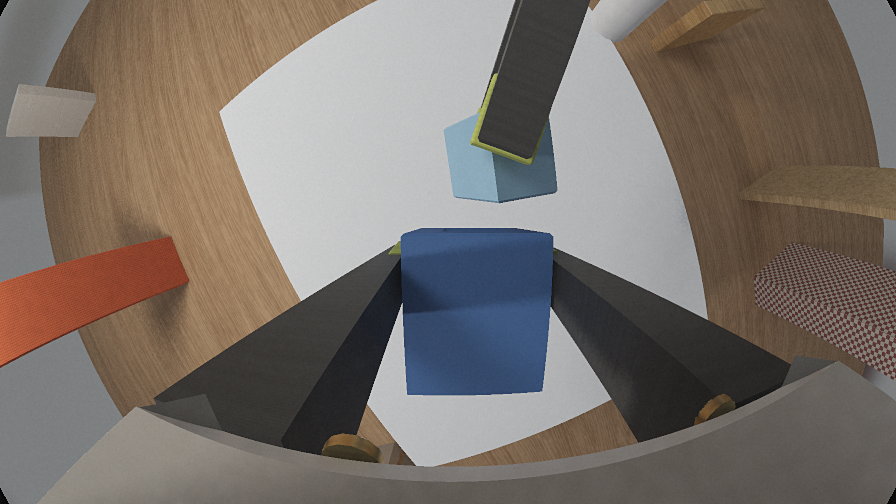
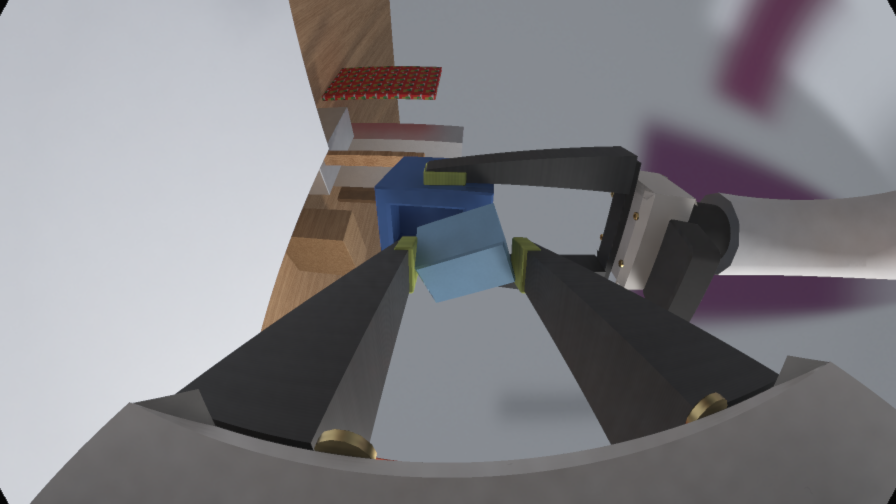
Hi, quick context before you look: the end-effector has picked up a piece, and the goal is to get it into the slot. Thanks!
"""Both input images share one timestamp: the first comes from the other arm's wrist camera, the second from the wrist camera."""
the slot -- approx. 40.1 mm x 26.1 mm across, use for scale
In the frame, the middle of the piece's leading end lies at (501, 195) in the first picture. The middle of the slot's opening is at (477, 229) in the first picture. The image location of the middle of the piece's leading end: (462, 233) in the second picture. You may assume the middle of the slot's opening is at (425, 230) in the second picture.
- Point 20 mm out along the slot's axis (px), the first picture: (476, 185)
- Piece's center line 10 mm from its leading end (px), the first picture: (498, 169)
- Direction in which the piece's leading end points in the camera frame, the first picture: [0.15, 0.95, 0.27]
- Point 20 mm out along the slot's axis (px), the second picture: (417, 249)
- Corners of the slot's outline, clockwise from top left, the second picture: (389, 206), (462, 211), (461, 253), (392, 247)
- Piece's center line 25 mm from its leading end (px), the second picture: (466, 268)
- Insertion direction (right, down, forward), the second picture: [0.14, -0.53, 0.83]
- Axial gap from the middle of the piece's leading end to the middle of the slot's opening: 14 mm
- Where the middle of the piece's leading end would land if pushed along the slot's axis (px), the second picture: (465, 220)
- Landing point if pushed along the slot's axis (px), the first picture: (501, 231)

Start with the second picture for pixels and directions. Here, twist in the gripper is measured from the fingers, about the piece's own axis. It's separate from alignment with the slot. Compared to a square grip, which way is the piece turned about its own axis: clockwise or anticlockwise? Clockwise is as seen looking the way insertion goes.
Anticlockwise

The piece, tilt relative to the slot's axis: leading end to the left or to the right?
Left

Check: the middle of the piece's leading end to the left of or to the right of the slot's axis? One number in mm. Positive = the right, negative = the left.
+19

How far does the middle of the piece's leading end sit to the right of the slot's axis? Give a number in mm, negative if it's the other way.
+19

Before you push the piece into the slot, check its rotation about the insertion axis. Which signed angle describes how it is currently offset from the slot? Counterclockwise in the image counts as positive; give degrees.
+21°

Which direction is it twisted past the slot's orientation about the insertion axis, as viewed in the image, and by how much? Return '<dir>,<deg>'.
counterclockwise,21

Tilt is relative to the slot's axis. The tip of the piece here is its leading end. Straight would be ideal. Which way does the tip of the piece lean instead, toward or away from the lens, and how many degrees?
Toward the lens, 5°

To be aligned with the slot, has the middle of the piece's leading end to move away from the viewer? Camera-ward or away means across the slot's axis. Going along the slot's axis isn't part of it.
Yes

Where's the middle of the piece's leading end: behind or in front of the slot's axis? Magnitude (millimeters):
In front, 13 mm
